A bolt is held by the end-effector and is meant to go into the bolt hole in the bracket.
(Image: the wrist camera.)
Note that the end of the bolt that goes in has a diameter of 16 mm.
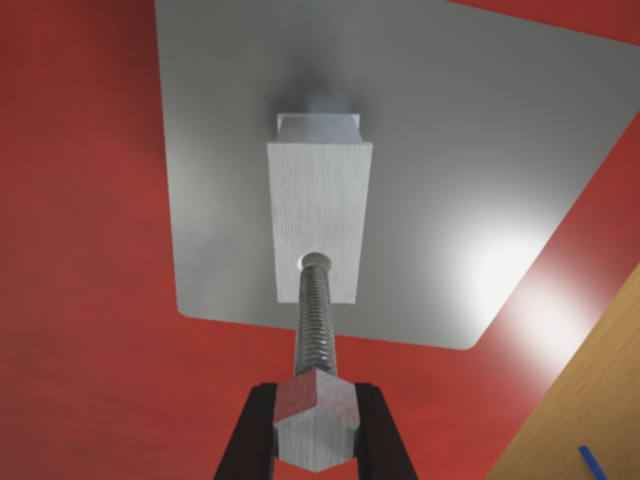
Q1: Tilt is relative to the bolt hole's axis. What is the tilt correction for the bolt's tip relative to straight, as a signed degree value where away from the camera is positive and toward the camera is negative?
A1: -10°

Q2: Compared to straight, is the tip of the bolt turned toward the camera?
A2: No

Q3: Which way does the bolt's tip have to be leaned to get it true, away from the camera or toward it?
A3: Toward

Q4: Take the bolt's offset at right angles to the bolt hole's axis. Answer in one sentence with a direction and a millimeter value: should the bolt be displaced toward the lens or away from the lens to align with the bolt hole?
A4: It should be displaced 8.6 mm away from the lens.
